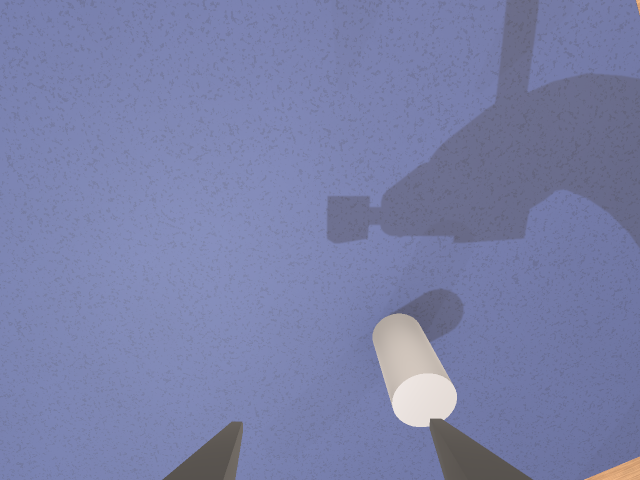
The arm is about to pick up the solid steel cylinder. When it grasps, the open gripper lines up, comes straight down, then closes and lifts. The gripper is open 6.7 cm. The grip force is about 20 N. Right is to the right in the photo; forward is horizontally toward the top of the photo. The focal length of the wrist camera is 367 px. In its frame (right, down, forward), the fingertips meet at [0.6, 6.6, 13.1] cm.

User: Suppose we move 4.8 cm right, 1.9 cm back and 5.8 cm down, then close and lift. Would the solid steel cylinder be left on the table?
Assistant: Yes.
